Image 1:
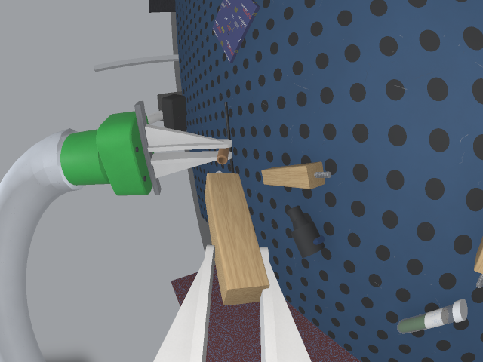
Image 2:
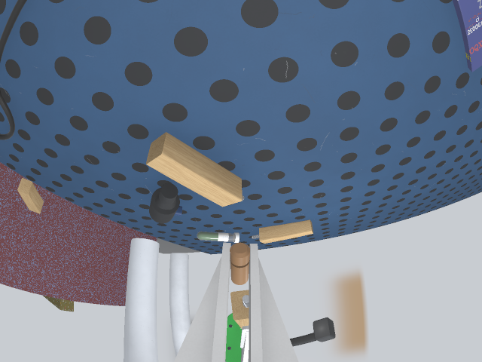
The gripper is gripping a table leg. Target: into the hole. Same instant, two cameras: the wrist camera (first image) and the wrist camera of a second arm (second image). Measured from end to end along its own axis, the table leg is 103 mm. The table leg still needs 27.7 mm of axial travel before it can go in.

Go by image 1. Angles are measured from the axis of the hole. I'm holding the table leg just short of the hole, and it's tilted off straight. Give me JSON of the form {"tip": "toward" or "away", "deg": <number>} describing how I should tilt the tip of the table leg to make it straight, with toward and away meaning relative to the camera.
{"tip": "toward", "deg": 5}

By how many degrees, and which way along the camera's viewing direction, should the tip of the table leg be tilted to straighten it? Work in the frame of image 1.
5° toward the camera

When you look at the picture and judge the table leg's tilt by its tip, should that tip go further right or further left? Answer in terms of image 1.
The tip should go further right.

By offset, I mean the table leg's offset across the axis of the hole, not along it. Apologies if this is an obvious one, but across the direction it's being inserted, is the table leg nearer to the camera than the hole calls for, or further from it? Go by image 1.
nearer

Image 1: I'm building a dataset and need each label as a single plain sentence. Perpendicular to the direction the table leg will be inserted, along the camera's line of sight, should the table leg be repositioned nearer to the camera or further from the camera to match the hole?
It should be repositioned further from the camera.
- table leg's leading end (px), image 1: (219, 173)
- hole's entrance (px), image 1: (222, 160)
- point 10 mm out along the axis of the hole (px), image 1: (221, 166)
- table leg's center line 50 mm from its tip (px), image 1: (228, 217)
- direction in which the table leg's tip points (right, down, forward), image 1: [-0.19, -0.57, 0.80]
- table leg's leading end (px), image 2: (246, 298)
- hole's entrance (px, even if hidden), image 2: (239, 278)
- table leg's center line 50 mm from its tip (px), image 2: (247, 311)
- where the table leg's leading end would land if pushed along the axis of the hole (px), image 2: (247, 278)
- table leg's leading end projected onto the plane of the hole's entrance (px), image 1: (222, 155)

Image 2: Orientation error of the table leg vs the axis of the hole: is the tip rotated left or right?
left

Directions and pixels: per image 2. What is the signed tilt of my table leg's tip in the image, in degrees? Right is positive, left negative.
-3°
